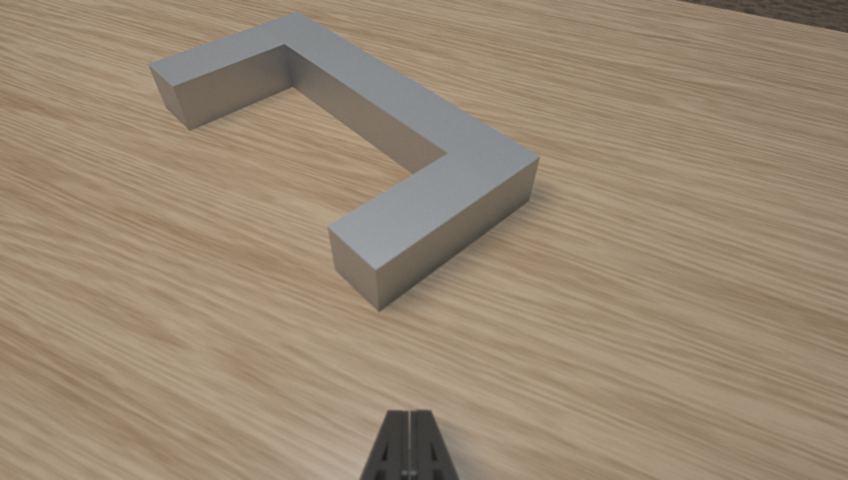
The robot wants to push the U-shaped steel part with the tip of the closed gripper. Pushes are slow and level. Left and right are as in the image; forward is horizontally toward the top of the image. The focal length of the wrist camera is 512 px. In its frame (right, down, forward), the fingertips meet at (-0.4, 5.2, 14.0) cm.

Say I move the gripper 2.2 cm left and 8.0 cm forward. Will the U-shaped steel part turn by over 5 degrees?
No

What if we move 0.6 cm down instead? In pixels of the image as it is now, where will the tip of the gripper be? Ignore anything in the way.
(409, 437)

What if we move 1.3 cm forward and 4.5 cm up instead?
(410, 295)
